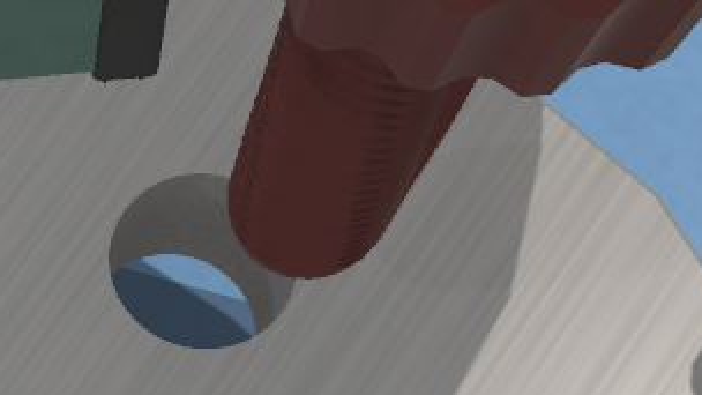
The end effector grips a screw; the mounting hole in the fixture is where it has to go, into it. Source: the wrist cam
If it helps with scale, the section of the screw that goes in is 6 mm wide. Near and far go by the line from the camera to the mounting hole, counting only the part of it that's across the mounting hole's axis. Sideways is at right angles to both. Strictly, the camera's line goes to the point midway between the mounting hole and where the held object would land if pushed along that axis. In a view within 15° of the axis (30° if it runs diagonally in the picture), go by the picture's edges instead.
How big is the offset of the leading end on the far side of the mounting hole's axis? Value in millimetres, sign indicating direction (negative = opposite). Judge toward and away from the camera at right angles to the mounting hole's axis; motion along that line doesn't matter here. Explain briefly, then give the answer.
Leading end at (306, 204), mounting hole at (202, 260)
Gap along the axis ≈ 4.1 mm
Pushed straight in, it lands at (282, 249)
Its miss has a component of 43.3 px away from the camera
Scale that way ≈ 23.95 px/mm
Offset = 43.3 / 23.95 = 1.8 mm
So: +1.8
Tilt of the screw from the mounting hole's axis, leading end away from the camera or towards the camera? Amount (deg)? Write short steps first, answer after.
Leading end at (306, 204)
10 mm back along its center line: (352, 104)
If it were straight, that would be at (378, 70)
The difference has a component of 39.9 px towards the camera
At about 28.85 px/mm, that's 39.9 / 28.85 = 1.4 mm
Its upper end leans asin(1.4 / 10) = 8° that way, so its leading end points away from the camera
So: 8° away
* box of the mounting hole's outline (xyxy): [109, 173, 297, 349]
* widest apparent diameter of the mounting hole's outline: 189 px
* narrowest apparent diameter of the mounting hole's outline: 174 px
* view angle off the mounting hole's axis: 25°
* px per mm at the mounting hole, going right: 25.7
